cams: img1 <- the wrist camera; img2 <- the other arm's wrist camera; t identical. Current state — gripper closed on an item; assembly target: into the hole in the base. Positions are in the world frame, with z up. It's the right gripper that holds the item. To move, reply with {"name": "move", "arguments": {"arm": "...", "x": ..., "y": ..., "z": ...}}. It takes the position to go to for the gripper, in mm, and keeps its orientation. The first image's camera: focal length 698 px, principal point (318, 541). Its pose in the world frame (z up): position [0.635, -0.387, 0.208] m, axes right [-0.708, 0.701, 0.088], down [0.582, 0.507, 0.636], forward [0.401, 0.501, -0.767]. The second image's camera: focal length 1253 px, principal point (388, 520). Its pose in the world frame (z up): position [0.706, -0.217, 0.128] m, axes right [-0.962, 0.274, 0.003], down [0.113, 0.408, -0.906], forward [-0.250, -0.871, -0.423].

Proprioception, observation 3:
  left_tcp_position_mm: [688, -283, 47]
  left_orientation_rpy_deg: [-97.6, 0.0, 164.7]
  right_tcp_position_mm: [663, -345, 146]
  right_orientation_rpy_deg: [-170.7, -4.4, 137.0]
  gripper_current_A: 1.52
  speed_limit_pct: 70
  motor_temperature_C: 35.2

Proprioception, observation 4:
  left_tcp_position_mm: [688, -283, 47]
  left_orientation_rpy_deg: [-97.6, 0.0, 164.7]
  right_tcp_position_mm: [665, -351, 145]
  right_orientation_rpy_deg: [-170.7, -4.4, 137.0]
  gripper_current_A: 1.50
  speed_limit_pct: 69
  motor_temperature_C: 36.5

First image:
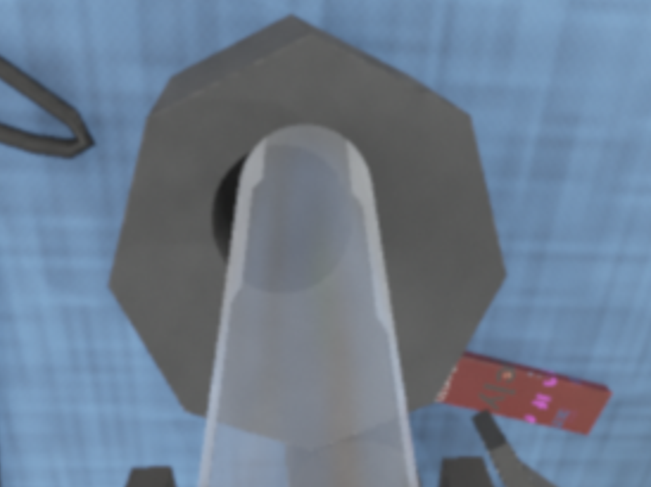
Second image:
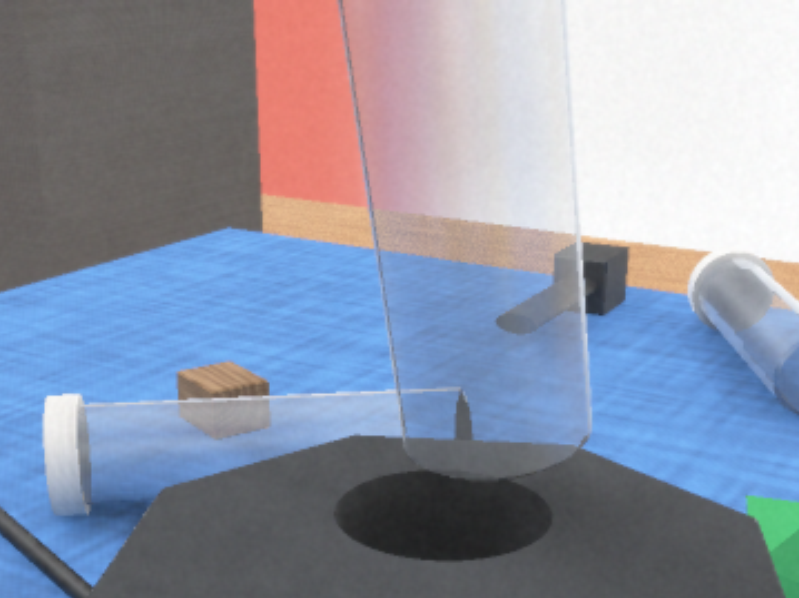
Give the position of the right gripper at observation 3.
[663, -345, 146]
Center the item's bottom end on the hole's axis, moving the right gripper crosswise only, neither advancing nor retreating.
{"name": "move", "arguments": {"arm": "right", "x": 673, "y": -349, "z": 145}}
